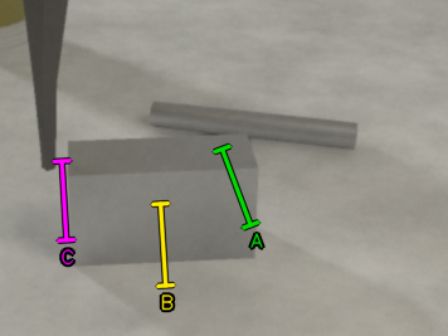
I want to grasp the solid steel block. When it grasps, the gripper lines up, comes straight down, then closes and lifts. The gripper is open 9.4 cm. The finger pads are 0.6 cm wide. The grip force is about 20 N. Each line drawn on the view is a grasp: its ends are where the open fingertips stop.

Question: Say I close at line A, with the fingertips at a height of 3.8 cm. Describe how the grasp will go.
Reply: It swings in the fingers, since they grip too far from its center of mass.
